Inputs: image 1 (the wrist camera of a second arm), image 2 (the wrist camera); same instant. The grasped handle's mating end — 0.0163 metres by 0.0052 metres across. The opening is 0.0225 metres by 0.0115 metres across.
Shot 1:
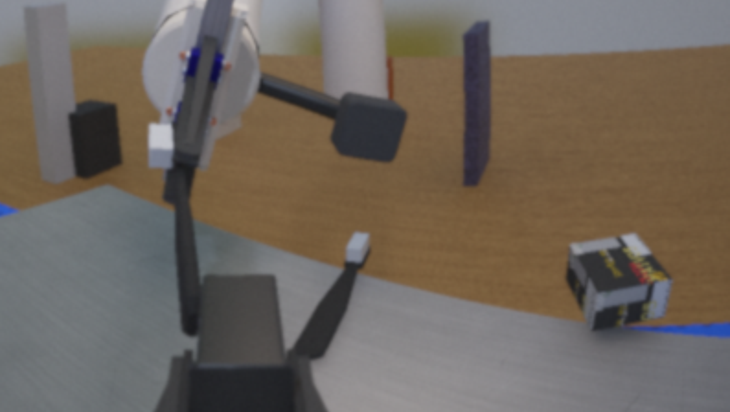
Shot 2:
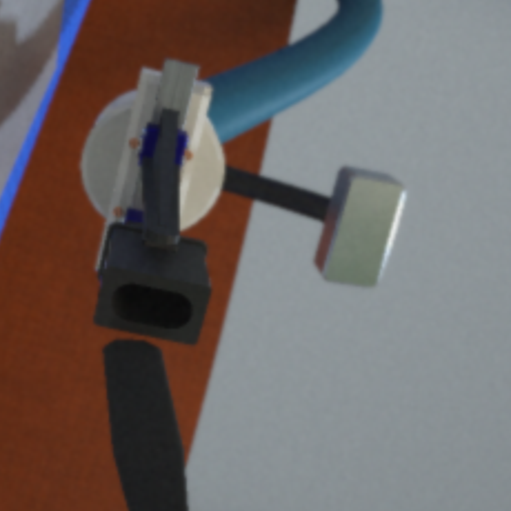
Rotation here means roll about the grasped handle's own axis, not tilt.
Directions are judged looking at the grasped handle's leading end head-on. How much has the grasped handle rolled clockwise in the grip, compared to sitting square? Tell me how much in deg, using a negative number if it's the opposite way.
-9

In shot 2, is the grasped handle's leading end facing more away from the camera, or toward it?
Away

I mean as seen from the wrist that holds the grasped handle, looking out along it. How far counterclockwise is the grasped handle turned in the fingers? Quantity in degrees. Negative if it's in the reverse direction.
-9
